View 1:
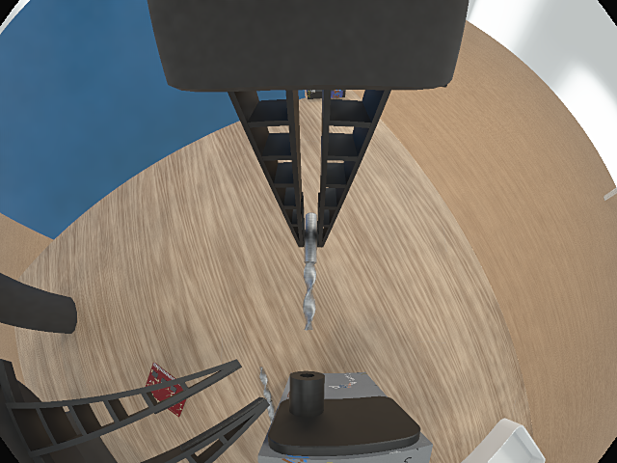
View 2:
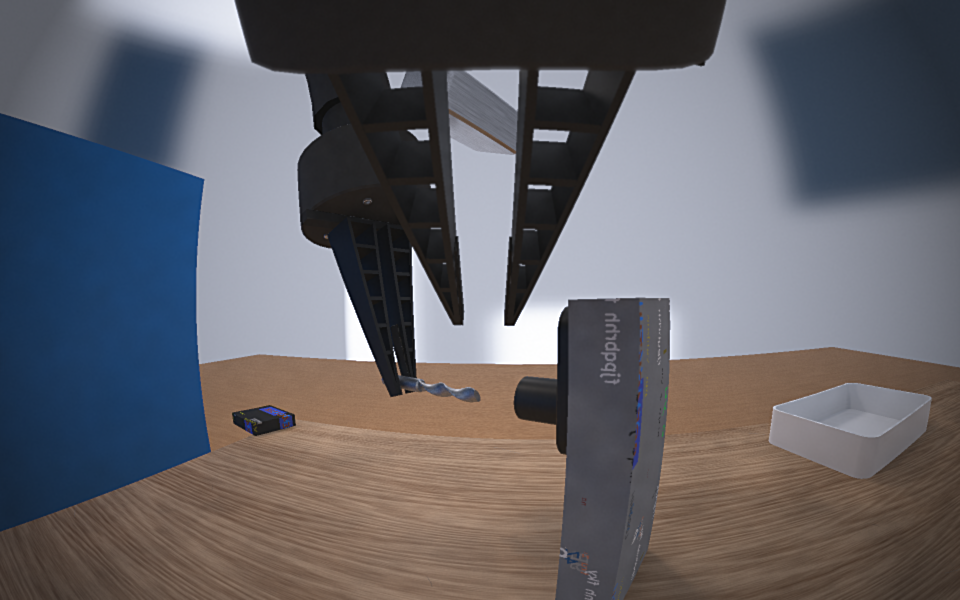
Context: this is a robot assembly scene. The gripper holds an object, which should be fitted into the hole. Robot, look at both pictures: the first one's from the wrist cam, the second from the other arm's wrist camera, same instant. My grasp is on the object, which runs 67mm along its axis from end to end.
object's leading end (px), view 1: (308, 329)
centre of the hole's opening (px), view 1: (307, 375)
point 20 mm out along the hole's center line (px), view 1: (308, 340)
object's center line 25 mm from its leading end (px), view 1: (309, 284)
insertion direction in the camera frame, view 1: [-0.02, 0.94, -0.33]
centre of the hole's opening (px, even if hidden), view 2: (525, 397)
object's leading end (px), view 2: (477, 395)
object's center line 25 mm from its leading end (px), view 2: (437, 389)
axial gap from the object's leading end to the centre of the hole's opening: 25.6 mm
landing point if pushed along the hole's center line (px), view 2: (525, 403)
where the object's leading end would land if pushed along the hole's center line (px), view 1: (307, 374)
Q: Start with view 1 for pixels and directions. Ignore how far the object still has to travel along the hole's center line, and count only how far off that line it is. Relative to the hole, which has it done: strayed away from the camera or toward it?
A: away
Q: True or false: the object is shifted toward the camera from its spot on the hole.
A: False
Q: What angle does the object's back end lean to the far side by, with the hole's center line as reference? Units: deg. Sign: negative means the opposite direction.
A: 0
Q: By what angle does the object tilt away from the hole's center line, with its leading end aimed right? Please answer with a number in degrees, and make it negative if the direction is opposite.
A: 0
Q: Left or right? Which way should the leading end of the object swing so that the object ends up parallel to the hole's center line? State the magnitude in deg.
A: 0°
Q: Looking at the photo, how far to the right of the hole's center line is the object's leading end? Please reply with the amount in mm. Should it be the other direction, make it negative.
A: 0.2
